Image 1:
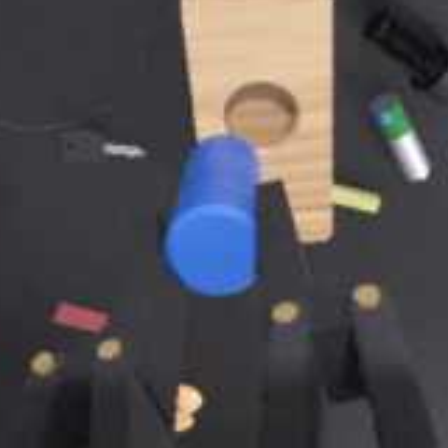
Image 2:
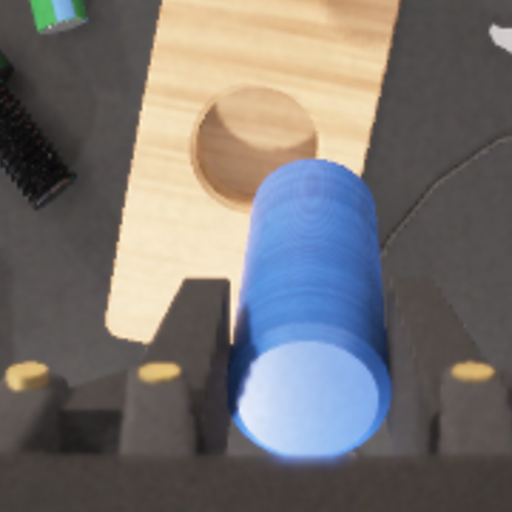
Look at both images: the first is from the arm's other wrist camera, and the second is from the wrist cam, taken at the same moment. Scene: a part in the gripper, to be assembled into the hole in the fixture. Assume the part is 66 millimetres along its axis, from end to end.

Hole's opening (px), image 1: (259, 118)
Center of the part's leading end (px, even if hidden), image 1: (224, 168)
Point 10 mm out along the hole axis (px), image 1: (261, 130)
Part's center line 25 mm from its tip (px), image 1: (221, 194)
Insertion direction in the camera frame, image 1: [0.00, -0.62, 0.79]
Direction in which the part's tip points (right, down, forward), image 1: [0.03, -0.43, 0.90]
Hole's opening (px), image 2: (257, 148)
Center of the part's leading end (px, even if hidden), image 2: (313, 211)
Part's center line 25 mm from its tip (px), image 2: (312, 270)
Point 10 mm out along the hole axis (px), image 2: (255, 155)
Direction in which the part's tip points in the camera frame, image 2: [0.03, -0.52, 0.85]
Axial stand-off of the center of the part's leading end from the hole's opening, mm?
Unclear from this far: about 22 to 48 mm. A closer look would settle it.
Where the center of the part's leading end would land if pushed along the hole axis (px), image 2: (310, 174)
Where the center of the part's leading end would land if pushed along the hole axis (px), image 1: (224, 112)
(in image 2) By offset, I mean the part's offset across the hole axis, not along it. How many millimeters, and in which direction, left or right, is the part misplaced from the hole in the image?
12.7 mm, right
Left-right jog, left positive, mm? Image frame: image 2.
12.7 mm
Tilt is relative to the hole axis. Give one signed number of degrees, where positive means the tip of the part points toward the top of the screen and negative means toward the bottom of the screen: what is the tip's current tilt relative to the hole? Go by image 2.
13
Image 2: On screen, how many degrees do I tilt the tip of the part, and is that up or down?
13°, down
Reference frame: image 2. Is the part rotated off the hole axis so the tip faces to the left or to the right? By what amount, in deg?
Right, 2 degrees
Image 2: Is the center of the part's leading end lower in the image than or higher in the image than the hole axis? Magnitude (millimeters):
Lower, 6.3 mm
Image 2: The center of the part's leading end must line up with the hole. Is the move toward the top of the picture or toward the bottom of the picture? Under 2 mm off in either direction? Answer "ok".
Up
